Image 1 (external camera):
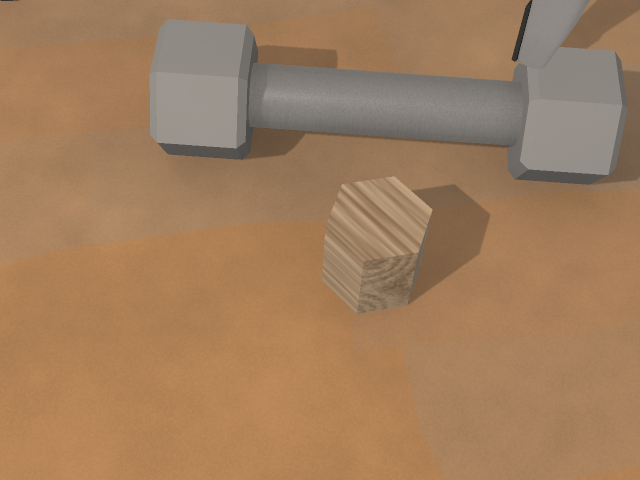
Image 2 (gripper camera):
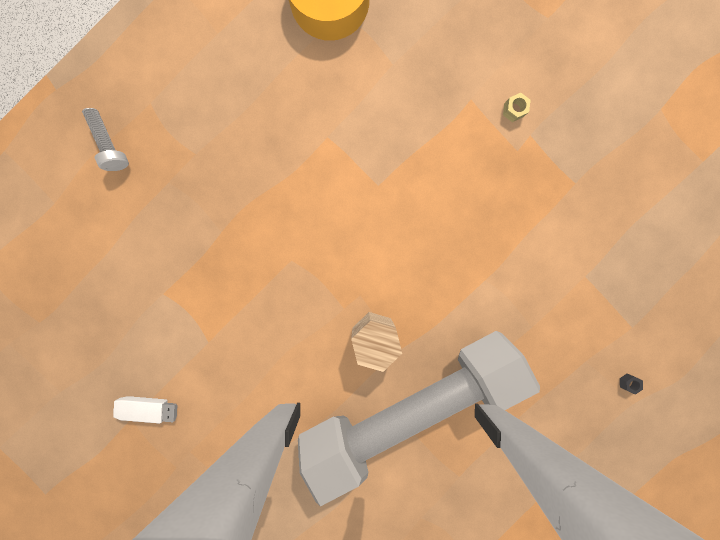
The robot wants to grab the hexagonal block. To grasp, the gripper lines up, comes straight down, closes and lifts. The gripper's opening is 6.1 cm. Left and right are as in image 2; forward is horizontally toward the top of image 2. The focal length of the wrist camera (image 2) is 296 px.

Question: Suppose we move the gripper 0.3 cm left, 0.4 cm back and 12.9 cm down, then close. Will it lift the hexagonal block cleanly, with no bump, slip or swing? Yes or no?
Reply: Yes

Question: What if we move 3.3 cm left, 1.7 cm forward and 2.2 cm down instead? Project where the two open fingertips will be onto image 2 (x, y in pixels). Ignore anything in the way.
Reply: [233, 344] and [377, 345]

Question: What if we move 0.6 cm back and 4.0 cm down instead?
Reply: [317, 378] and [442, 379]

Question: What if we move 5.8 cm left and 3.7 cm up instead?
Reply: [11, 491] and [280, 492]

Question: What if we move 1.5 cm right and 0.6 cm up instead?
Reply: [343, 418] and [528, 419]
